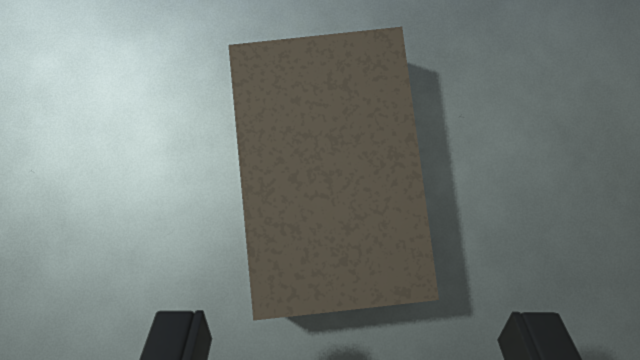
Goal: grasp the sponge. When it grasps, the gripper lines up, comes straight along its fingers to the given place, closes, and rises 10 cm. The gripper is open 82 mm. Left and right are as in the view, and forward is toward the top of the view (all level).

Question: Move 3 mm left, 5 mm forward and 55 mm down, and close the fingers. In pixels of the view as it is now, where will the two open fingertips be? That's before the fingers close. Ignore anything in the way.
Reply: [238, 278] and [436, 278]

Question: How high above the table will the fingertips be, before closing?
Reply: 10 mm

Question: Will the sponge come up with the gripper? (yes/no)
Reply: yes
